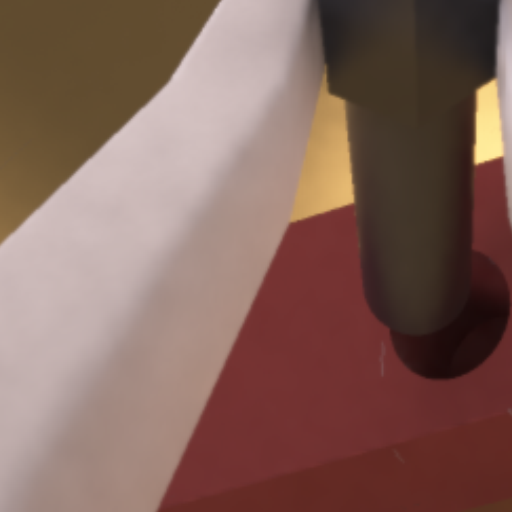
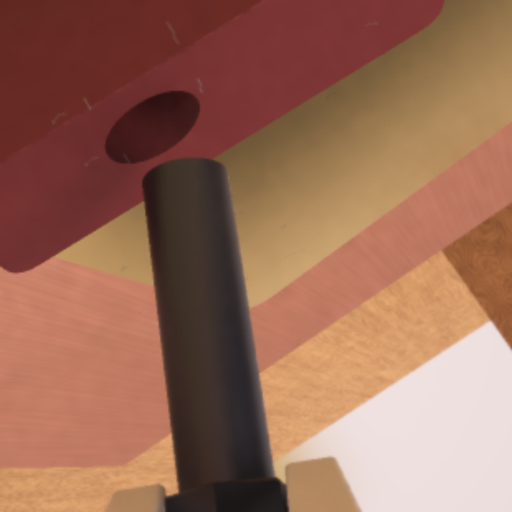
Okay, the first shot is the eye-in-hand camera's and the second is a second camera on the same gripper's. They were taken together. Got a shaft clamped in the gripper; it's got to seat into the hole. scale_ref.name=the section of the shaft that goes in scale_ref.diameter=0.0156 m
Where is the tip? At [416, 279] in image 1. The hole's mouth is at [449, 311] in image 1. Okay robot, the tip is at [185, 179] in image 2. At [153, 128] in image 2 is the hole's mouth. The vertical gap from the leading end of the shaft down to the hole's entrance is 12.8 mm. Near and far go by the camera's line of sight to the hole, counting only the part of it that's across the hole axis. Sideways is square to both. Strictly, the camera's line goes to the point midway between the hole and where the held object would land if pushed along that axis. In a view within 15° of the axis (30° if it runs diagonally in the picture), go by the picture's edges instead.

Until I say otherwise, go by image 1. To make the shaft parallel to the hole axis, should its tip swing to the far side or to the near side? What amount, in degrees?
near side, 14 degrees

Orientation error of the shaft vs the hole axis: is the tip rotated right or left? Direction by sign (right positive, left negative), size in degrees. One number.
-16

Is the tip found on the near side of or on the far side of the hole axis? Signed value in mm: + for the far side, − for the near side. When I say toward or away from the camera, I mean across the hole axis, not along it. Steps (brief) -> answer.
Image 1: tip at [416, 279], hole at [449, 311]
Image 2: tip at [185, 179], hole at [153, 128]
Let g be the gap along the axis, d the offset away from image 1's camera, and s the offset to the right in image 1
s ≈ -0.6 mm
In image 1 it looks 6.2 mm out along the axis: 0.53 g + 0.85 d = 6.2
In image 2 it looks 10.6 mm out along the axis: 0.86 g + 0.43 d + 0.26 s = 10.6
Solving: g = 12.9 mm, d = -0.7 mm
Answer: -0.7

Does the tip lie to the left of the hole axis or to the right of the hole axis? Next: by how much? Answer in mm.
left, 0.6 mm
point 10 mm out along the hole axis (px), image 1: [424, 281]
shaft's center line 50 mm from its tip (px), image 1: [410, 77]
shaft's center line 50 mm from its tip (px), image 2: [222, 454]
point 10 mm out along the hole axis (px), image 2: [178, 170]
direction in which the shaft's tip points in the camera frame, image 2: [-0.14, -0.93, 0.33]
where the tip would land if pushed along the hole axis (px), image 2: [152, 125]
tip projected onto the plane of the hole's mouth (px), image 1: [449, 318]

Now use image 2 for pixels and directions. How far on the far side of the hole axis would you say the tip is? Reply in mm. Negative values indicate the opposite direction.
-1.0

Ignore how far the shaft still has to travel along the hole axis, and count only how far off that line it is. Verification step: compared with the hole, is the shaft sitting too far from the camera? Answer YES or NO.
NO
